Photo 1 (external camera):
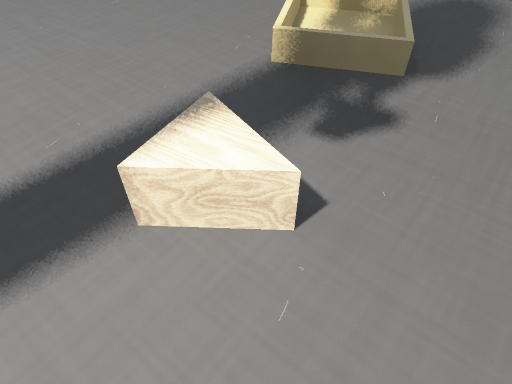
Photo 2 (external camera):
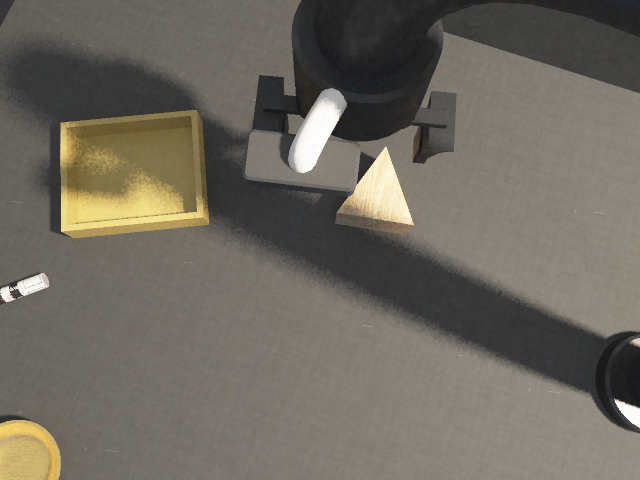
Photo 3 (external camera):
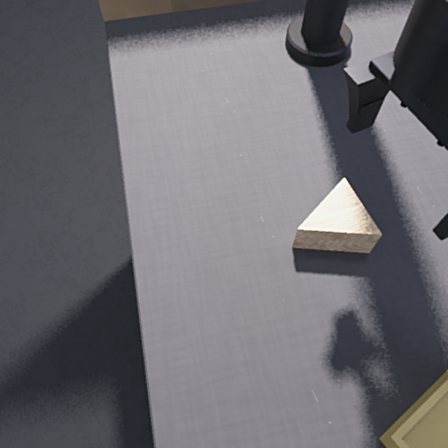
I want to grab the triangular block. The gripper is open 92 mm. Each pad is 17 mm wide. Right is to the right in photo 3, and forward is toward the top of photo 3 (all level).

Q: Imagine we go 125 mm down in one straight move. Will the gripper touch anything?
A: Yes
